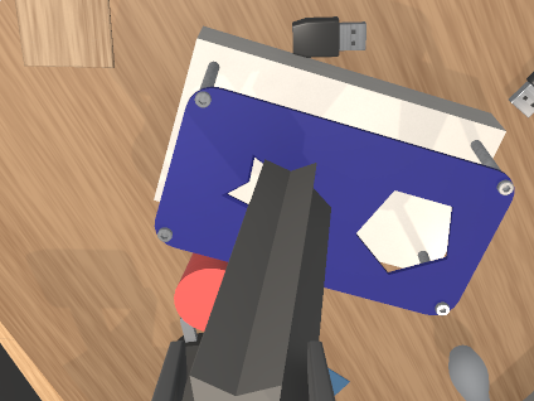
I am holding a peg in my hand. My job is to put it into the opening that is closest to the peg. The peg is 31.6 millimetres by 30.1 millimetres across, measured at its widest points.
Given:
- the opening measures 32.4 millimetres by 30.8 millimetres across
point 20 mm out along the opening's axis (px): (267, 222)
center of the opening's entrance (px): (268, 195)
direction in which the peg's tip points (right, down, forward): [0.14, -0.37, 0.92]
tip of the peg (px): (290, 192)
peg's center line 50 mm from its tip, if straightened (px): (292, 272)
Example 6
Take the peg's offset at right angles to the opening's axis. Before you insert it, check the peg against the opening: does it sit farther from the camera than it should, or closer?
Closer
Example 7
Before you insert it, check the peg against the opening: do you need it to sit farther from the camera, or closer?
Farther
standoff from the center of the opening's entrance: 8 mm
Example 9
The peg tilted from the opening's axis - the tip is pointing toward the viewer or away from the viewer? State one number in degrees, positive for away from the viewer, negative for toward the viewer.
1
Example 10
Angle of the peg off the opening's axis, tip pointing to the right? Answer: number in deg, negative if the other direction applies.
7
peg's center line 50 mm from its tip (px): (273, 268)
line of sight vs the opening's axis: 29°
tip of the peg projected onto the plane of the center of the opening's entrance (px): (289, 182)
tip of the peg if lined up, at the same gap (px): (268, 205)
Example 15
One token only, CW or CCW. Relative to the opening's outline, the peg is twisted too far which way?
CCW
